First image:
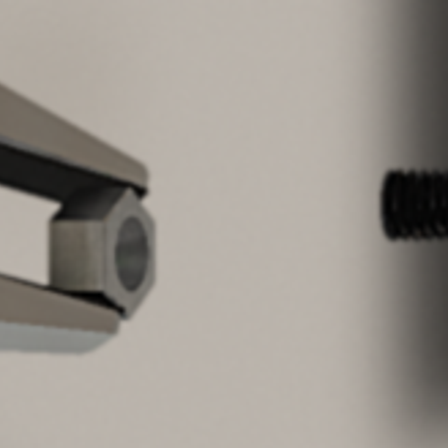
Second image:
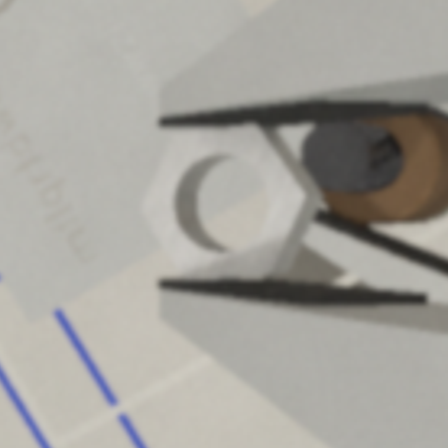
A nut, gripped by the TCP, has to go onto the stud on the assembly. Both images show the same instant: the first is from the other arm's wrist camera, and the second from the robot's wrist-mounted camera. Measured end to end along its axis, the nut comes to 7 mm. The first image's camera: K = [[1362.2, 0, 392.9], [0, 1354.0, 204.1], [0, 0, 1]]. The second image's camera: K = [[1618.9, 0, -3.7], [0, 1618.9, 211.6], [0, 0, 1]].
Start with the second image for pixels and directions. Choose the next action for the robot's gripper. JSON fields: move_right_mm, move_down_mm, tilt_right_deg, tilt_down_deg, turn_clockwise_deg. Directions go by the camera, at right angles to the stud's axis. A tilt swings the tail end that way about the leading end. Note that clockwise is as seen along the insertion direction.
{"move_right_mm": 1.7, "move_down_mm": -5.1, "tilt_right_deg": 0, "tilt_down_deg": 0, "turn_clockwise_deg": 0}
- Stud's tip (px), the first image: (388,205)
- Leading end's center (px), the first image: (132,254)
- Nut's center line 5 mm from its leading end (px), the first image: (90,253)
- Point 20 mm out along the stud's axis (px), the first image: (211,205)
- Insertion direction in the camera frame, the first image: [0.97, 0.00, -0.25]
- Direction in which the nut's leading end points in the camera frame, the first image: [0.97, 0.00, -0.25]
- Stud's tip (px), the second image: (334,155)
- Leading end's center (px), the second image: (242,203)
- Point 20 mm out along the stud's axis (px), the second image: (287,149)
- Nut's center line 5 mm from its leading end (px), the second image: (226,203)
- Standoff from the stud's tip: 29.1 mm
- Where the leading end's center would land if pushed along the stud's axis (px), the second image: (318,203)
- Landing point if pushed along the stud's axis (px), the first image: (387,255)
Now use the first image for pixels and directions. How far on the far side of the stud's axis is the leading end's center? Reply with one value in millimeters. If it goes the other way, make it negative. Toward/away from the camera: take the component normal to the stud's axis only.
-0.5
